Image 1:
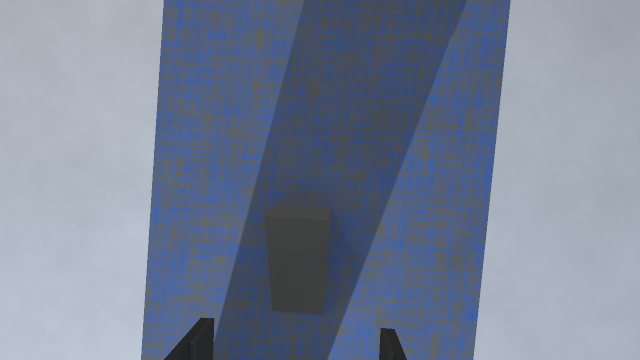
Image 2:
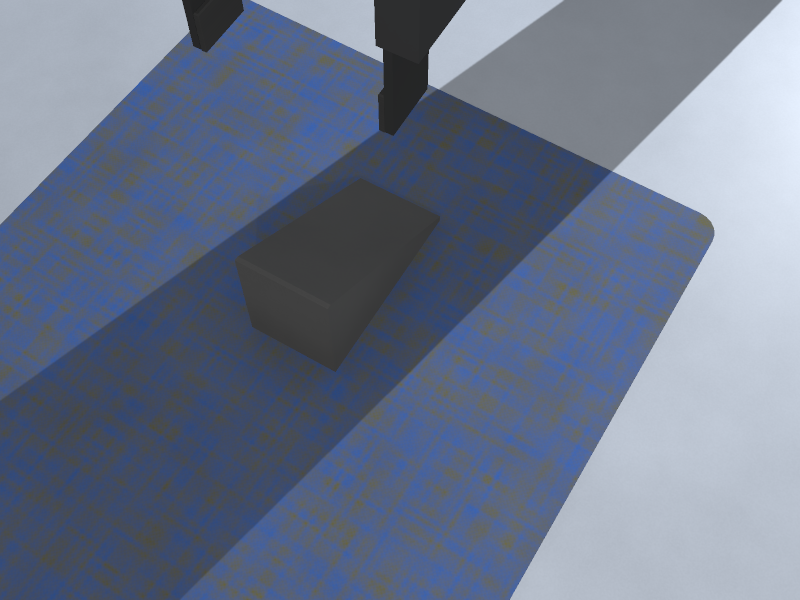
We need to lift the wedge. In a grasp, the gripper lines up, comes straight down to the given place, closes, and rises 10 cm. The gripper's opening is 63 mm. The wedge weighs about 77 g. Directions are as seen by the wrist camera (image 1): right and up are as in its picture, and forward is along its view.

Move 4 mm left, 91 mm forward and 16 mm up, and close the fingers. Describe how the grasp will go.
It's held firmly, and lifts cleanly.

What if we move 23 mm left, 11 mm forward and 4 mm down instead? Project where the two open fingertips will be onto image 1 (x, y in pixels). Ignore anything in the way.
(169, 339) and (319, 348)

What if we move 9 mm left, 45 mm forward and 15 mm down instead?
(226, 326) and (344, 333)

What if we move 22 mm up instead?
(214, 287) and (378, 296)

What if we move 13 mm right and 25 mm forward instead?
(261, 315) and (397, 322)

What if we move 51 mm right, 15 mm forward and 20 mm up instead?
(343, 279) and (491, 287)

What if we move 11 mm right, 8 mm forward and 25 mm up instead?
(246, 273) and (401, 281)

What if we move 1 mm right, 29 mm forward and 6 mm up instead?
(237, 298) and (368, 305)
